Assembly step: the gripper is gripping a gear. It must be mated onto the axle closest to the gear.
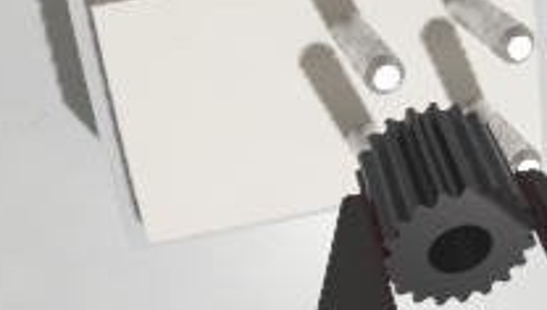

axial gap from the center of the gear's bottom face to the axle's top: 40.1 mm
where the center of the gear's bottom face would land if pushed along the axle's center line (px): (371, 84)
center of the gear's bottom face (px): (427, 162)
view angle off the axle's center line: 25.2 degrees
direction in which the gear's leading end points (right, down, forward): [-0.10, -0.42, 0.90]
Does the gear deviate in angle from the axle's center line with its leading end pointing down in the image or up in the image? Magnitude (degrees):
up, 12.8 degrees
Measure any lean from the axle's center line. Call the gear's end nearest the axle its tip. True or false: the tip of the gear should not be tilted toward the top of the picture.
True
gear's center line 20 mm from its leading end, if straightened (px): (465, 215)
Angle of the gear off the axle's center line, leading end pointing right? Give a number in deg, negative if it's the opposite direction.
2.7
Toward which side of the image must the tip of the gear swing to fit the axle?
Left
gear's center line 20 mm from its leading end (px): (456, 239)
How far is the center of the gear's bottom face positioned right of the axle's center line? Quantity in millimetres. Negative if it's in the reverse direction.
-3.4
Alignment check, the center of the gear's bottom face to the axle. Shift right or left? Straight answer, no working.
right
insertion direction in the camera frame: [-0.15, -0.21, 0.97]
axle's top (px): (386, 78)
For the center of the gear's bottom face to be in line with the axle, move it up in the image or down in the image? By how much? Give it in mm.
up, 1.2 mm
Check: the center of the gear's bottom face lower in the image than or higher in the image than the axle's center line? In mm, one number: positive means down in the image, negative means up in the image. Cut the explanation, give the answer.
1.2
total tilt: 13.1 degrees
